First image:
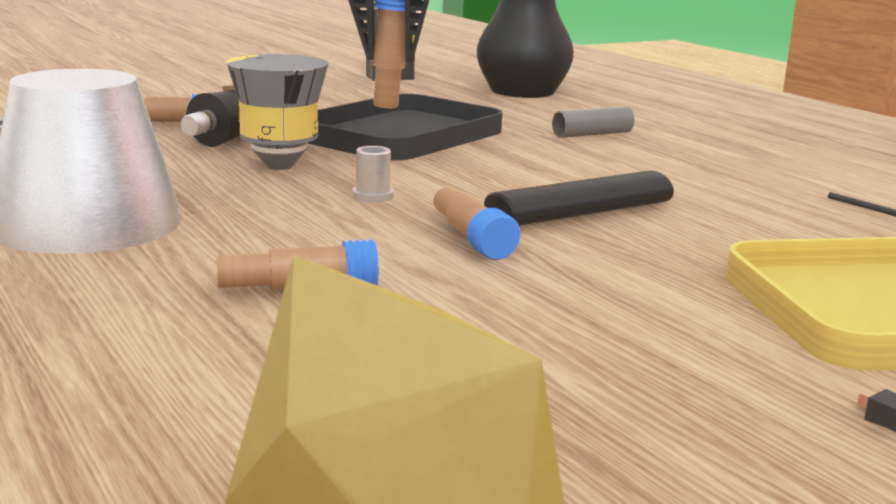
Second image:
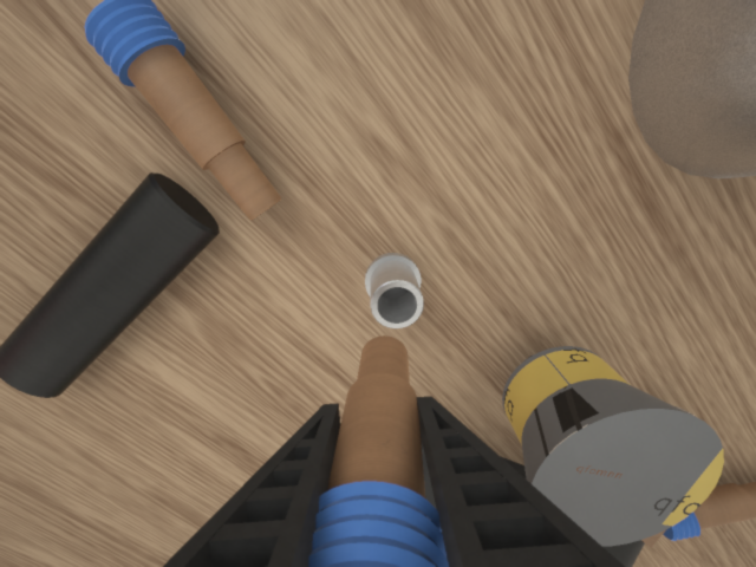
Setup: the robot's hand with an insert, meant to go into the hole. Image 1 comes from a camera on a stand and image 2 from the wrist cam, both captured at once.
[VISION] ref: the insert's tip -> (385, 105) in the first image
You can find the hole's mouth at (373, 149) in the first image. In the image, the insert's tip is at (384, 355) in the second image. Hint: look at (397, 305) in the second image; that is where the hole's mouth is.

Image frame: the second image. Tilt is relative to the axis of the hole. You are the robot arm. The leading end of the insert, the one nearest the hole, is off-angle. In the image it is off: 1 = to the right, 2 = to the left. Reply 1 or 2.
1
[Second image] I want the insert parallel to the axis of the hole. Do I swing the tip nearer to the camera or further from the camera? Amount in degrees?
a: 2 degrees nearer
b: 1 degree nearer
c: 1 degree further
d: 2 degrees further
a
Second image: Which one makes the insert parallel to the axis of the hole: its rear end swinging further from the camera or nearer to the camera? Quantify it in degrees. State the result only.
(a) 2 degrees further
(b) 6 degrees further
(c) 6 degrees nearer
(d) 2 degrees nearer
a
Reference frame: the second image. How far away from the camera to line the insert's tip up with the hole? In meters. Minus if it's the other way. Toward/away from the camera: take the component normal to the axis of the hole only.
-0.004
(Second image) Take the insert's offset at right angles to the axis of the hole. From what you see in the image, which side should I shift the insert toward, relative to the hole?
The right
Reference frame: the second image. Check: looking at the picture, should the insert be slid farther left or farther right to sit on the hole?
Farther right
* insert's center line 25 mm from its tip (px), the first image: (389, 58)
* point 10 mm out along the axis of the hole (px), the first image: (373, 131)
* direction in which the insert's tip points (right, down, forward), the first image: [-0.10, 0.92, 0.37]
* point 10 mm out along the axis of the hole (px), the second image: (399, 318)
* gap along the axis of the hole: 0.024 m
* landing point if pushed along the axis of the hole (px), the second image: (381, 317)
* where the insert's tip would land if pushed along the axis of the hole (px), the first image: (385, 148)
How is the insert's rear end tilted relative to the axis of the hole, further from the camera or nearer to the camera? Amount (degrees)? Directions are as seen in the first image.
3 degrees nearer
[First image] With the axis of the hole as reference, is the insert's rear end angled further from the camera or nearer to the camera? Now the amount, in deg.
3 degrees nearer
